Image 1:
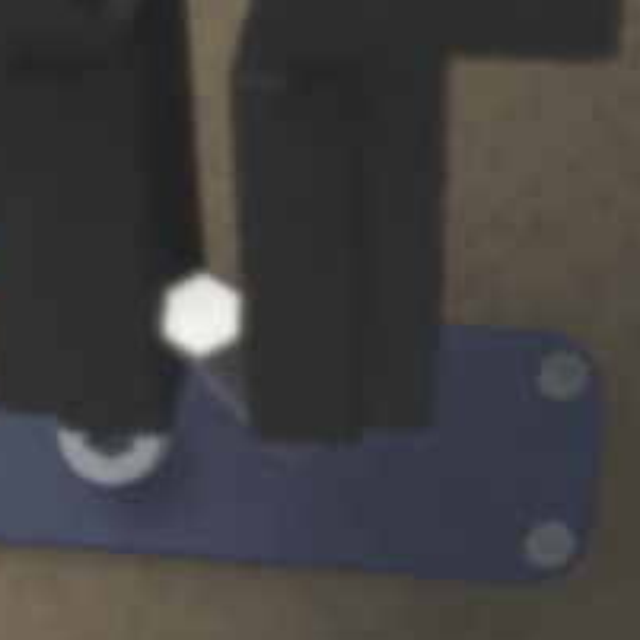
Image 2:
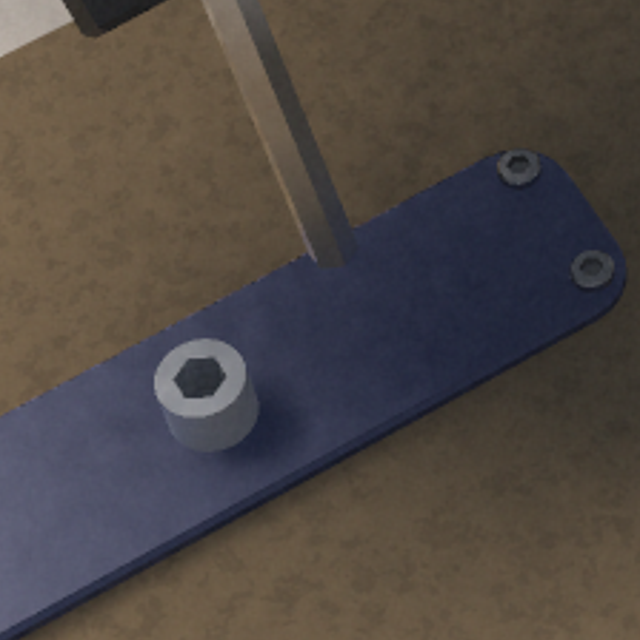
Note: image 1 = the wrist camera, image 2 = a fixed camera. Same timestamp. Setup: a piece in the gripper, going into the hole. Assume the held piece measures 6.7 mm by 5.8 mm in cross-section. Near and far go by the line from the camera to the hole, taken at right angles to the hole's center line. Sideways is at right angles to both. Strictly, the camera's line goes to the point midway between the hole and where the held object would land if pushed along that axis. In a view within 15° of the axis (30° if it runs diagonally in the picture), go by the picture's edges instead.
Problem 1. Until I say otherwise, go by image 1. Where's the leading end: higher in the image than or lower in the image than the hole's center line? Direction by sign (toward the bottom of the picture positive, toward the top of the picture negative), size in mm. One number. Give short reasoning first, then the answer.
Leading end at (296, 434), hole at (110, 432)
Gap along the axis ≈ 8.9 mm
Pushed straight in, it lands at (302, 434)
Its miss has a component of 1.9 px toward the bottom of the picture
Scale that way ≈ 8.49 px/mm
Offset = 1.9 / 8.49 = 0.2 mm
Answer: +0.2
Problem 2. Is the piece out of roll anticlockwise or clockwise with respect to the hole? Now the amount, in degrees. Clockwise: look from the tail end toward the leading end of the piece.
Anticlockwise, 2°
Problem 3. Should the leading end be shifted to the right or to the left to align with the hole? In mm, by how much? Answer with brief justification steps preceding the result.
Leading end at (296, 434), hole at (110, 432)
Gap along the axis ≈ 8.9 mm
Pushed straight in, it lands at (302, 434)
Its miss has a component of 192.0 px to the right
Scale that way ≈ 8.44 px/mm
Offset = 192.0 / 8.44 = 22.7 mm
Answer: Left, 22.7 mm
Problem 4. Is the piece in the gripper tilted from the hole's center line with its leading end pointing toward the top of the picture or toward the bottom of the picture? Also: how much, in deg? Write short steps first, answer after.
Leading end at (296, 434)
50 mm back along its center line: (239, 363)
If it were straight, that would be at (248, 438)
The difference has a component of 75.5 px toward the top of the picture
At about 11.72 px/mm, that's 75.5 / 11.72 = 6.4 mm
Its tail end leans asin(6.4 / 50) = 7° that way, so its leading end points toward the bottom of the picture
Answer: Down, 7°
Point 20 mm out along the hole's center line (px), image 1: (76, 433)
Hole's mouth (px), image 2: (200, 377)
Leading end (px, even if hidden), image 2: (334, 252)
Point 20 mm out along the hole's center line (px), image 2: (169, 297)
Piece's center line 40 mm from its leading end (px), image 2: (254, 57)
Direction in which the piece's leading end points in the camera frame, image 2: [0.12, 0.63, 0.76]
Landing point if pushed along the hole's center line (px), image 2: (346, 288)
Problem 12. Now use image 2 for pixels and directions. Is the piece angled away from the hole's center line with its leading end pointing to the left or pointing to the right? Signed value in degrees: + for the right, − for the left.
+3
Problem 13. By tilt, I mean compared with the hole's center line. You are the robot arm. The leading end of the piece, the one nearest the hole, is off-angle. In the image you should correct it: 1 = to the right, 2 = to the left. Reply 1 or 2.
2
